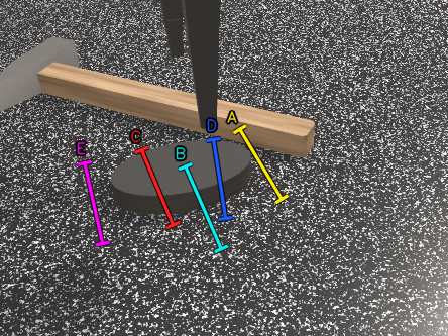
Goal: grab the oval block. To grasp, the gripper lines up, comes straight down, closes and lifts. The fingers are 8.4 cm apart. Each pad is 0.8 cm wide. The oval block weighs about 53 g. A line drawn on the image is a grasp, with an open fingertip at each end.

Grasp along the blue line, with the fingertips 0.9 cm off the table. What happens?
It's held firmly, and lifts cleanly.
